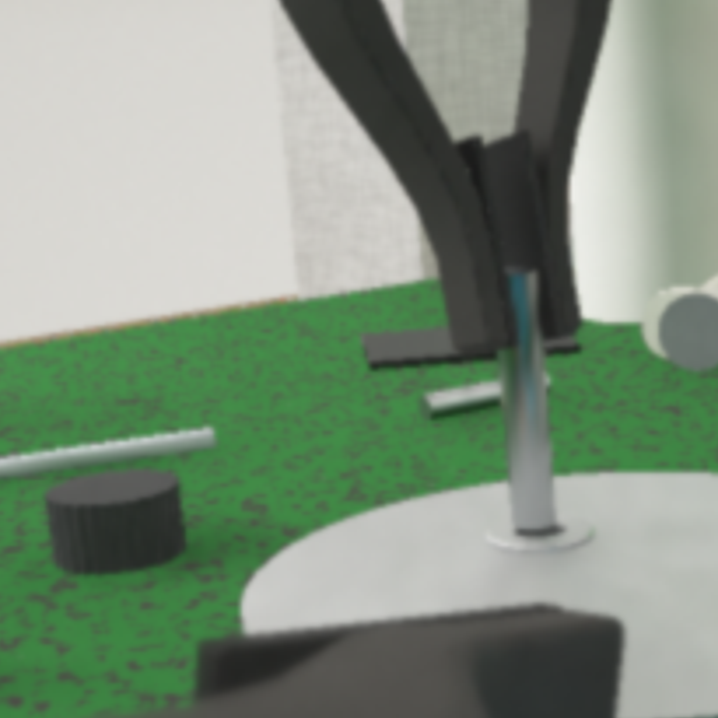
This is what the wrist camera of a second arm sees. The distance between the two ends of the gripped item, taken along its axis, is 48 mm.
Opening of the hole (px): [539, 529]
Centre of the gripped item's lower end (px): [534, 521]
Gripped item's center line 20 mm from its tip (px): [526, 421]
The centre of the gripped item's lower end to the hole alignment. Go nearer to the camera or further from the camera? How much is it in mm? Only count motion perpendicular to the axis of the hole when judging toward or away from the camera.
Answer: Can't tell exactly from this view: somewhere between 5 mm nearer and 5 mm further. I'd look again from closer, or from another side.
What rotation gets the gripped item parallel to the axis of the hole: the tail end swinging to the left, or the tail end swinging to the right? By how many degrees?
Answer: 2 deg right
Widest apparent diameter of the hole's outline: 49 px
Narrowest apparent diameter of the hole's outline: 14 px
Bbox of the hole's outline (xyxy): [515, 522, 564, 536]
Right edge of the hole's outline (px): [564, 527]
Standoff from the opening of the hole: 1 mm
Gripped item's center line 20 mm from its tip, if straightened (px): [529, 419]
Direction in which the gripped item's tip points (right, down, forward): [0.09, 0.94, 0.32]
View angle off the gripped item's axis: 71 deg
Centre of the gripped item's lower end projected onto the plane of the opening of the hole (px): [534, 527]
